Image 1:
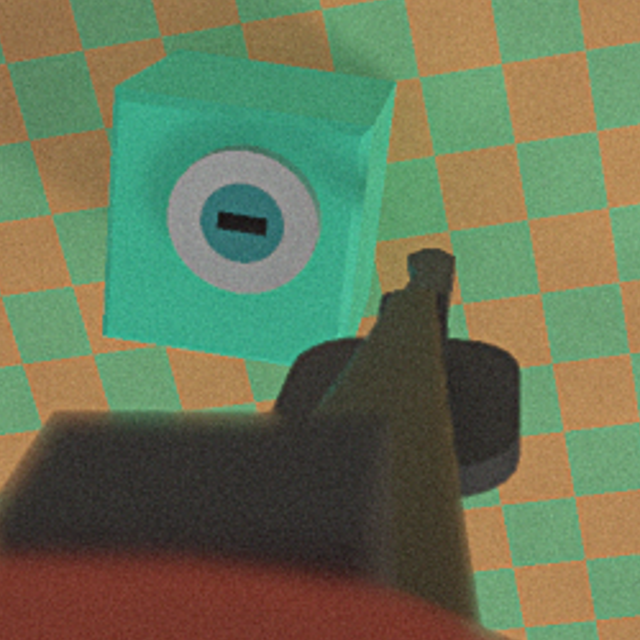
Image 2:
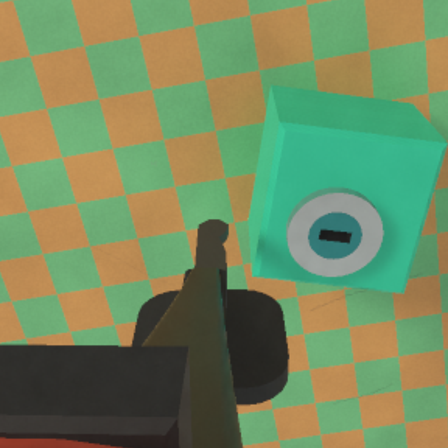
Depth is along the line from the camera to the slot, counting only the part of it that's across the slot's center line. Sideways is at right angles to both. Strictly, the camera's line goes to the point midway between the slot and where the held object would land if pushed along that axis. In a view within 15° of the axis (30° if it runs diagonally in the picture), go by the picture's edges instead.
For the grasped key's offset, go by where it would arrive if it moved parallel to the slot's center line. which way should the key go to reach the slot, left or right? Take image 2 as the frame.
right
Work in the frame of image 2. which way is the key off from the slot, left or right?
left
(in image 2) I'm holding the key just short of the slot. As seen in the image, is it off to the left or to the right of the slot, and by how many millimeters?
To the left, 29.7 mm
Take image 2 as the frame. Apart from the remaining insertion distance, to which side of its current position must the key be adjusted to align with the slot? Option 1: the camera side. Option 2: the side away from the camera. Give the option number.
2
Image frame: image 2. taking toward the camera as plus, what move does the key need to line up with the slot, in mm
-9.0 mm
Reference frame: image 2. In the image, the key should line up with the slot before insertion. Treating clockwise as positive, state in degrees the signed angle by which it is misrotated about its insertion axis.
-8°
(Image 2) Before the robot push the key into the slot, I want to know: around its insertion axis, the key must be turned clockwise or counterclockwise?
Clockwise
